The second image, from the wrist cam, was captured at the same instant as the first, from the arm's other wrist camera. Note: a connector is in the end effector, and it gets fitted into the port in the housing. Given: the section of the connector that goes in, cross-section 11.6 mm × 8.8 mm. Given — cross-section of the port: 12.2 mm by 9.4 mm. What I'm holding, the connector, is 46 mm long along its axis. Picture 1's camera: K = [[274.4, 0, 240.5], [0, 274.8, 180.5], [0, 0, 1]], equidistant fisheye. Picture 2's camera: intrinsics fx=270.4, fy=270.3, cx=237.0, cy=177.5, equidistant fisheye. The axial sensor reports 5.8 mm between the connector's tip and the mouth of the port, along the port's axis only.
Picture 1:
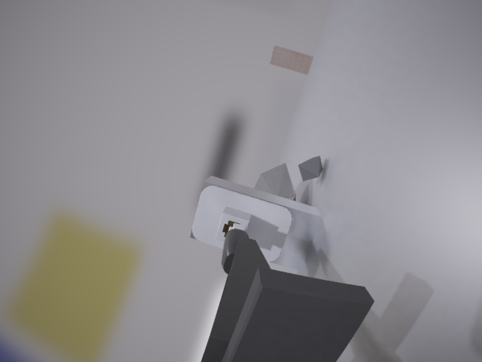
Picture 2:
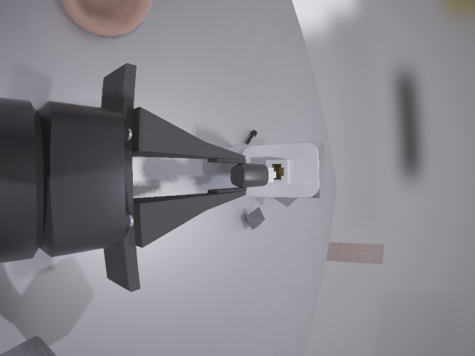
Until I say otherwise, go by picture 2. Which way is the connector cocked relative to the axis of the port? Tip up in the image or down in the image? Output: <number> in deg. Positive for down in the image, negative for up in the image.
+0.2
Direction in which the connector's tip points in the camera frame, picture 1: [0.00, -0.22, 0.98]
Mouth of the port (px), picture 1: (231, 230)
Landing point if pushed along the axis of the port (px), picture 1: (237, 228)
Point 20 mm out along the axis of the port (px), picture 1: (227, 241)
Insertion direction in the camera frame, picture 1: [0.11, -0.18, 0.98]
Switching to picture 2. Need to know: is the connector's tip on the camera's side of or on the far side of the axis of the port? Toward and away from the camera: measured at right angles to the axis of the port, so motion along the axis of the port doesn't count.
Far side
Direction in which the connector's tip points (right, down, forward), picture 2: [0.58, -0.02, 0.81]
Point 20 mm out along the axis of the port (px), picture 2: (267, 171)
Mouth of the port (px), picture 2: (276, 171)
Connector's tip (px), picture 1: (236, 231)
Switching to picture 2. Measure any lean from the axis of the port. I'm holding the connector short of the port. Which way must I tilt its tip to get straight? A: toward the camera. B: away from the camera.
B
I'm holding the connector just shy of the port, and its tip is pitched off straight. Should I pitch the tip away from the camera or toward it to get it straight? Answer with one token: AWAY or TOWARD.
AWAY
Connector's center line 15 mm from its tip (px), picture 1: (236, 240)
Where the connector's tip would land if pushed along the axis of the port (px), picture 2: (272, 174)
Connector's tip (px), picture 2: (270, 175)
